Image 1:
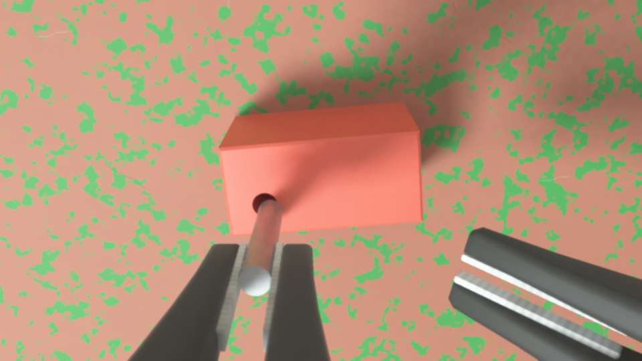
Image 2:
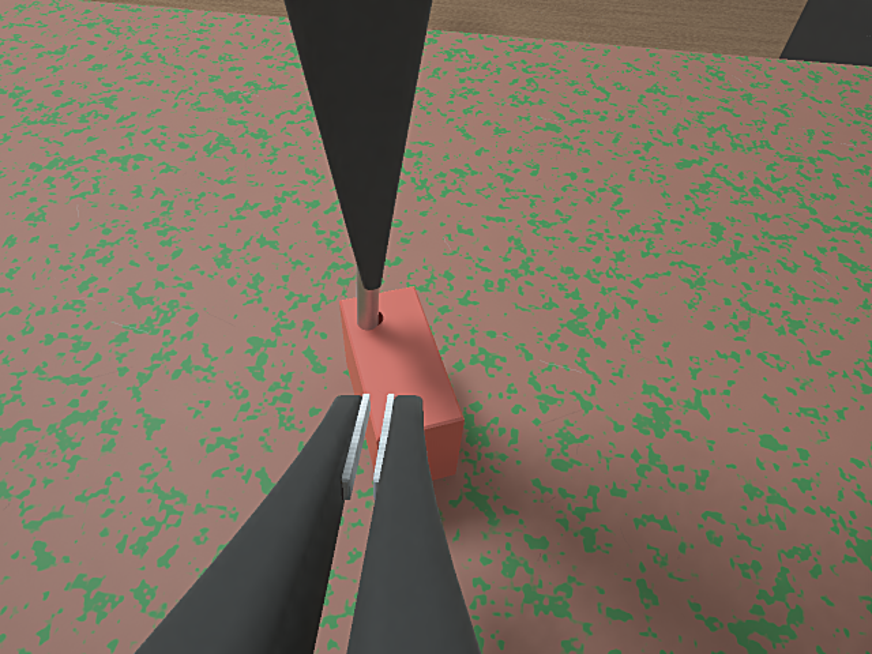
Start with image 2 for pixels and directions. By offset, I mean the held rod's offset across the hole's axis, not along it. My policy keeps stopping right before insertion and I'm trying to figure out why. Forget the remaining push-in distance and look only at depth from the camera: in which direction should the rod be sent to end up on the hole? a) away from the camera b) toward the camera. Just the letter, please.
a

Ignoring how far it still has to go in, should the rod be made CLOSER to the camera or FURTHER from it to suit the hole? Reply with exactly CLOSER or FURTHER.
FURTHER

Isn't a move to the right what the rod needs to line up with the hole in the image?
Yes

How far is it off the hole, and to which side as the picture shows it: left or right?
2 mm to the left

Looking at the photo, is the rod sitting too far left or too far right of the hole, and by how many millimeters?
Too far left, 2 mm

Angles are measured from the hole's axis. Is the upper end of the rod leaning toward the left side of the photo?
No

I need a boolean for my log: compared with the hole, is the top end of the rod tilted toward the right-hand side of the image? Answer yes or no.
yes
